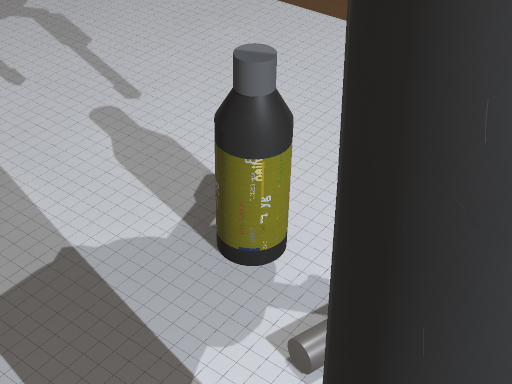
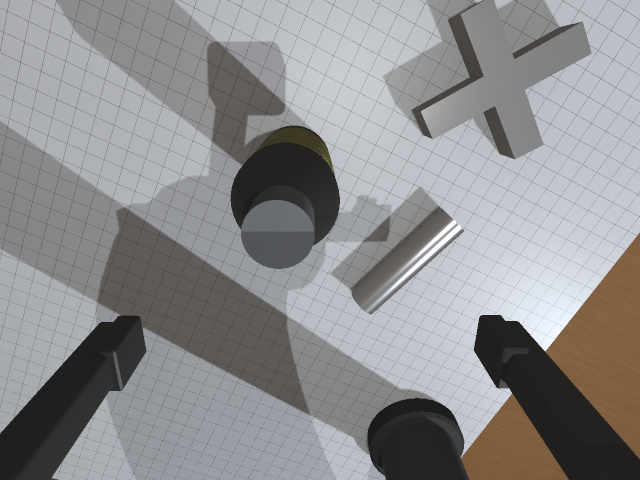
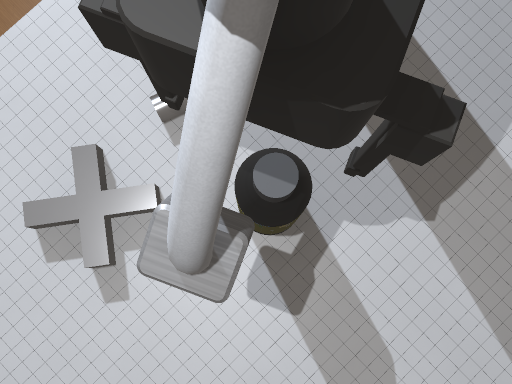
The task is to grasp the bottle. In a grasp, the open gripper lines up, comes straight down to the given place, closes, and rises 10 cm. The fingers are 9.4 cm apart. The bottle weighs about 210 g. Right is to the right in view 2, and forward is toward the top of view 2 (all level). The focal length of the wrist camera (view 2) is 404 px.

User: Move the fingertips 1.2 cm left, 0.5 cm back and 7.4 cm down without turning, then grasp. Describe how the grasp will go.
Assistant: It slips out as the fingers close.
